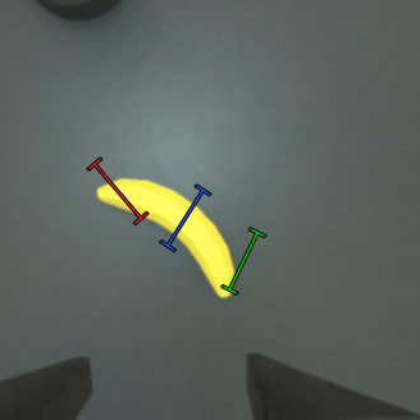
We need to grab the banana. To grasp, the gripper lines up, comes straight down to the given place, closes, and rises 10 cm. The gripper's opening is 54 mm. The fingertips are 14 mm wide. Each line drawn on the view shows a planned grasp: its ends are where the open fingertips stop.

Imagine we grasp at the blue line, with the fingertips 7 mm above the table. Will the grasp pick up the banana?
Yes
